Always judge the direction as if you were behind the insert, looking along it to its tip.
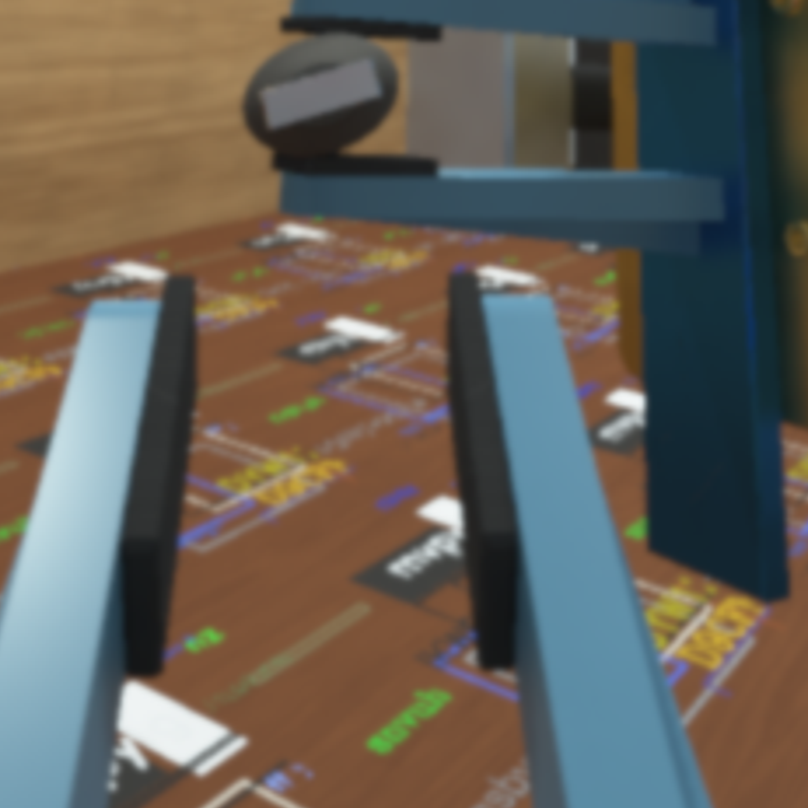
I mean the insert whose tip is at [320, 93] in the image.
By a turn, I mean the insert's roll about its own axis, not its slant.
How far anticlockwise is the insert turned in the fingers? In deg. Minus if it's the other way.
-19
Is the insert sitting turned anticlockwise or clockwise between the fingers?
clockwise
